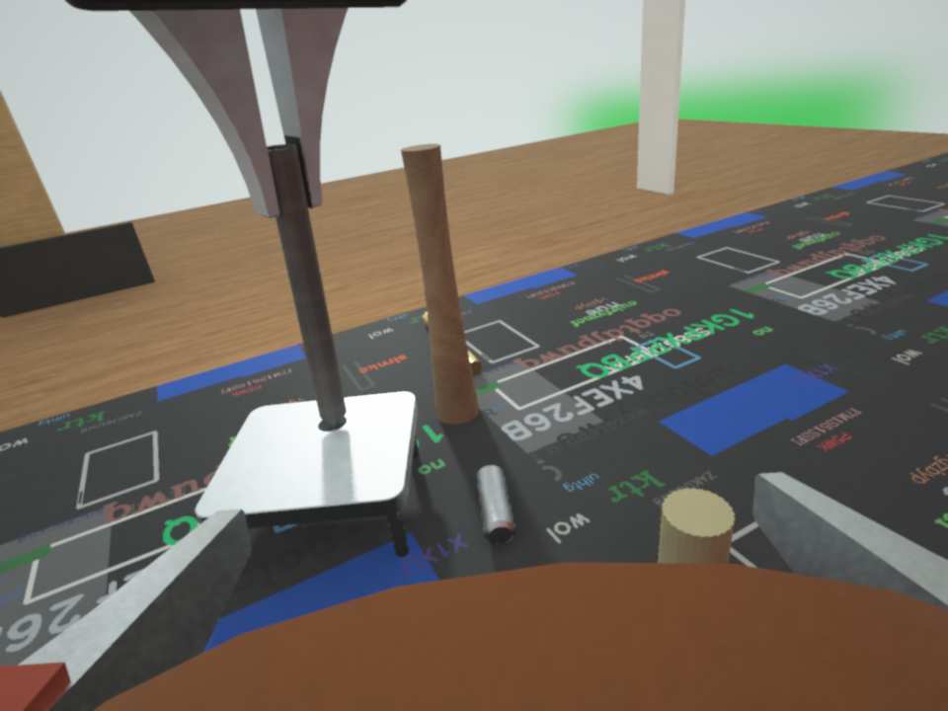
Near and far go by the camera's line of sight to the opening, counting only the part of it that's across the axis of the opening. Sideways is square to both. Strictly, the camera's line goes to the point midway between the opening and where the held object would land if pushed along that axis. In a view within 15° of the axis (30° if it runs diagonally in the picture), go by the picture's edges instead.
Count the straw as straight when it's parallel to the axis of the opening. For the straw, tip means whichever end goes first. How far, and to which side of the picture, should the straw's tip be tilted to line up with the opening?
2.7° to the right

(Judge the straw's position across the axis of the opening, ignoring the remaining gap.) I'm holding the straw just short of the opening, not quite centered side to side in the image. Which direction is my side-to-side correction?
Leftward.

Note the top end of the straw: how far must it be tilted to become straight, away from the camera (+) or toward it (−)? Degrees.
2.5°

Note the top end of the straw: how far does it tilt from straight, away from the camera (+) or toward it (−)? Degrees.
-2.5°

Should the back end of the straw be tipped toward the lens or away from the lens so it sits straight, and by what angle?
Away from the lens, 2.5°
